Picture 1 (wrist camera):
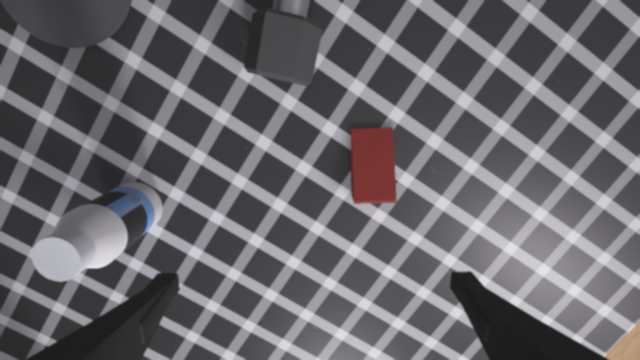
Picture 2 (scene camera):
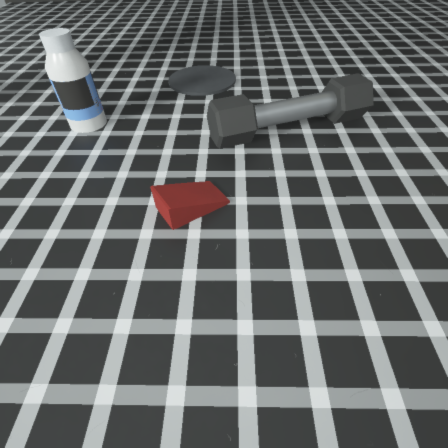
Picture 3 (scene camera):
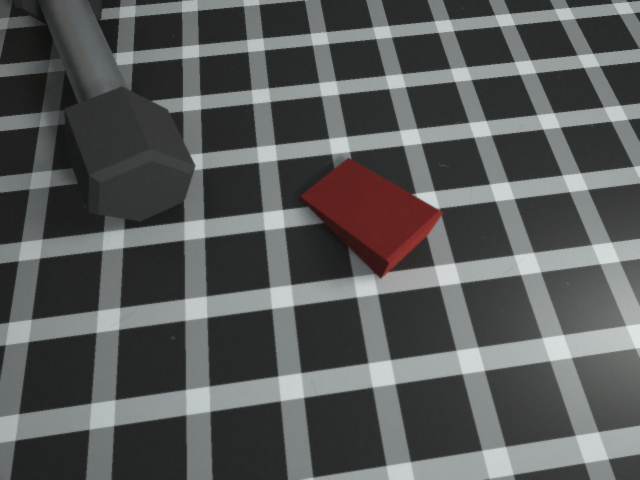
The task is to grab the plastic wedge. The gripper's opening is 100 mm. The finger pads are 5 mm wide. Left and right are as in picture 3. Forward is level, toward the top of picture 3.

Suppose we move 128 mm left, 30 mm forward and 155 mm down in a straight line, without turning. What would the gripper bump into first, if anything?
The dumbbell
